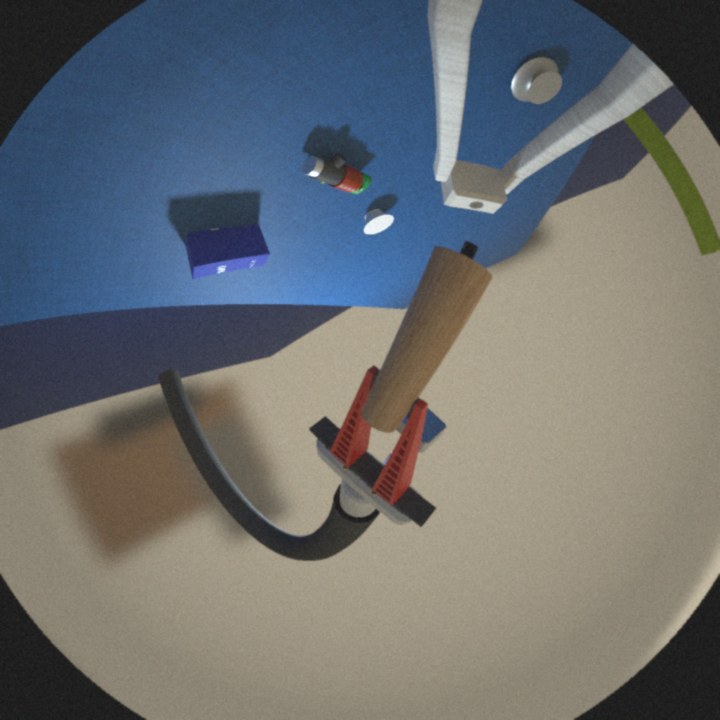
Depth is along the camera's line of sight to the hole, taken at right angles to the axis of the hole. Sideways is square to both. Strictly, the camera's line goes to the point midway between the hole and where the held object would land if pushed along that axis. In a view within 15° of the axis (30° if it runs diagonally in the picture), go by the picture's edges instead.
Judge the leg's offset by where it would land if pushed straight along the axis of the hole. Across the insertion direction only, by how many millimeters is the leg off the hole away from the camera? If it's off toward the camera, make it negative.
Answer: -11.9 mm
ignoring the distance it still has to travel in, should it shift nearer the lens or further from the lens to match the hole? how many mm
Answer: further from the lens, 11.9 mm
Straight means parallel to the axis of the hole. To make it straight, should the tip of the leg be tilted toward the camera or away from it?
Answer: The tip should be tilted 3.8° away from the camera.
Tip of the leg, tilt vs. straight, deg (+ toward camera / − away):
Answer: 3.8°
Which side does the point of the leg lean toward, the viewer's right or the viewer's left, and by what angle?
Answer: The viewer's right, 29.5°
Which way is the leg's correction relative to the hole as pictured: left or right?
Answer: Right
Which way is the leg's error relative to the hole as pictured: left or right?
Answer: Left
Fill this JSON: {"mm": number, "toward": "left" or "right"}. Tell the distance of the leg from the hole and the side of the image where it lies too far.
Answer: {"mm": 5.3, "toward": "left"}
